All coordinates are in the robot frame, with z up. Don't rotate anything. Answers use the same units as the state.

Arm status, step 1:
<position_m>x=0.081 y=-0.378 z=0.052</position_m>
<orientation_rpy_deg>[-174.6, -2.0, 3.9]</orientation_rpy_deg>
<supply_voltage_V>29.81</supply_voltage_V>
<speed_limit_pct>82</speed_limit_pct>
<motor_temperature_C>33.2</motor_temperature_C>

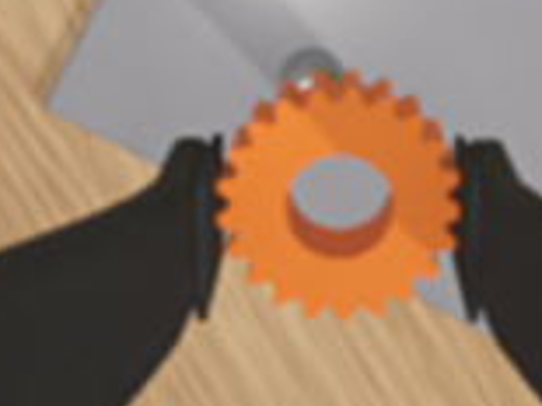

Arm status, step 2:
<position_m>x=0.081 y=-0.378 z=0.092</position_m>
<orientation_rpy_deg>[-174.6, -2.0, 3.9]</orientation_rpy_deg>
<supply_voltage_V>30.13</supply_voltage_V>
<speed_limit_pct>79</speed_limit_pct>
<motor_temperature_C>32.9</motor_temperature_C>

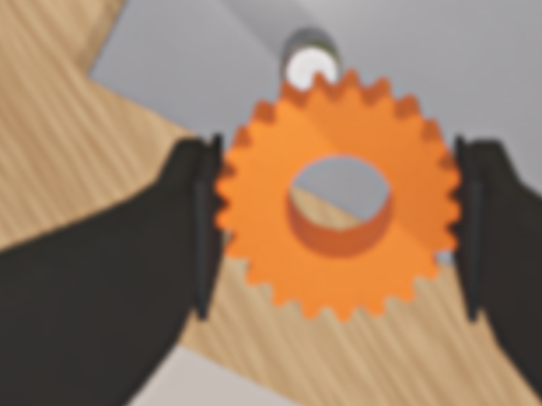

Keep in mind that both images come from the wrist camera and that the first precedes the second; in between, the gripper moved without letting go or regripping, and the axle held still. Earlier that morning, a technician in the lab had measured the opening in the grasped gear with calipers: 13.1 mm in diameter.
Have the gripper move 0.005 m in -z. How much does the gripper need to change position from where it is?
x=0.000 y=0.000 z=-0.005
